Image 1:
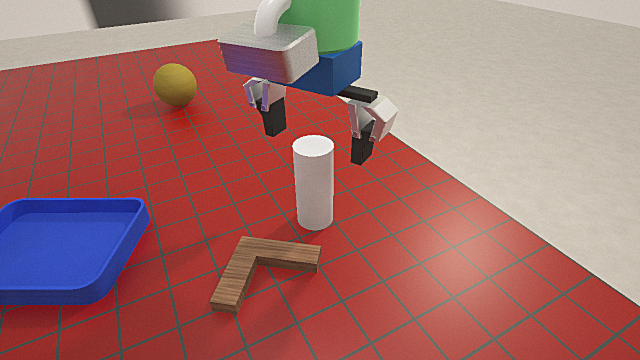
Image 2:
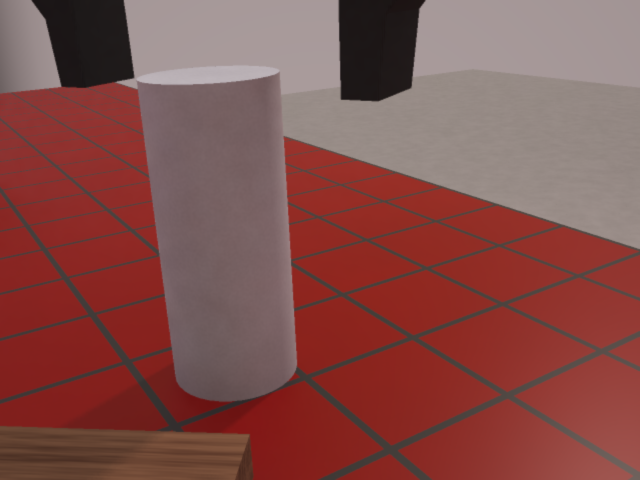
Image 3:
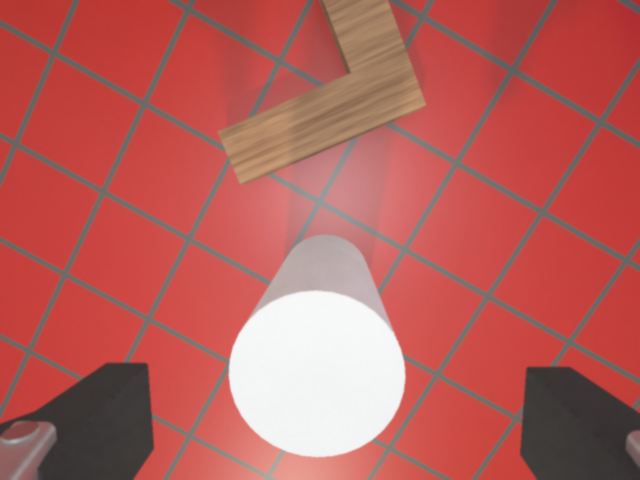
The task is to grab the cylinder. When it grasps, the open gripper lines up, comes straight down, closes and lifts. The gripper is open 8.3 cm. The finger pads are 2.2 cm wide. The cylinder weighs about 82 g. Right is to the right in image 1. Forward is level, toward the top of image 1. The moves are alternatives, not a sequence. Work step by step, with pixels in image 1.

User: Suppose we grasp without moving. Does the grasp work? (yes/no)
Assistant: Open fingertips: (280, 132) and (356, 156)
Their height above the table: 8.2 cm
Way in: clear.
The fingers overlap it by 0.5 cm from their tips.
Width at the pads: 3.6 cm
Once gripped, the pads press on it about 5° from head-on.
Weight: about 82 g
Center of mass: (314, 184), 0.9 cm horizontally from the middle of where it's gripped
The pads can hold that.
Answer: yes

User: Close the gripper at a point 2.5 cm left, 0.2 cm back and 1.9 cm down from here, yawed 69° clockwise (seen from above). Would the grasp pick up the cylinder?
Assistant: Open fingertips: (277, 189) and (301, 140)
Their height above the table: 6.3 cm
Way in: clear.
The fingers overlap it by 2.4 cm from their tips.
They meet a corner or a slope.
That's too steep for friction to hold.
Answer: No

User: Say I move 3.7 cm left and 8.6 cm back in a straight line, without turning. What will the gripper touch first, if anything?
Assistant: Path of the gripper's tip: (316, 143) to (263, 205)
Height above the table: 8.2 cm to 8.2 cm
Nothing is in the way.
Answer: Nothing

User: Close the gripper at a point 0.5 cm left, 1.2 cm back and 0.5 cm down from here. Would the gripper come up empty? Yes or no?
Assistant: Open fingertips: (274, 143) and (351, 169)
Their height above the table: 7.7 cm
Way in: clear.
The fingers overlap it by 1.0 cm from their tips.
Width at the pads: 3.5 cm
Once gripped, the pads press on it head-on.
Weight: about 82 g
Center of mass: (314, 184), 0.2 cm horizontally from the middle of where it's gripped
The pads can hold that.
Answer: No

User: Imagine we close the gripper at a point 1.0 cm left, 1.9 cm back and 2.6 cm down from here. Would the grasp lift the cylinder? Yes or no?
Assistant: Open fingertips: (270, 166) and (345, 194)
Their height above the table: 5.6 cm
Way in: clear.
The fingers overlap it by 3.1 cm from their tips.
Width at the pads: 3.7 cm
Once gripped, the pads press on it about 5° from head-on.
Weight: about 82 g
Center of mass: (314, 184), 1.1 cm horizontally from the middle of where it's gripped
The pads can hold that.
Answer: Yes

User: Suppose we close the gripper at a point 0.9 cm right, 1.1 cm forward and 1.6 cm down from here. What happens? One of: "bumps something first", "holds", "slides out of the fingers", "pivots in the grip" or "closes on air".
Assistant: Open fingertips: (291, 141) and (364, 164)
Their height above the table: 6.6 cm
Way in: clear.
The fingers overlap it by 2.1 cm from their tips.
They meet a corner or a slope.
That's too steep for friction to hold.
Answer: slides out of the fingers
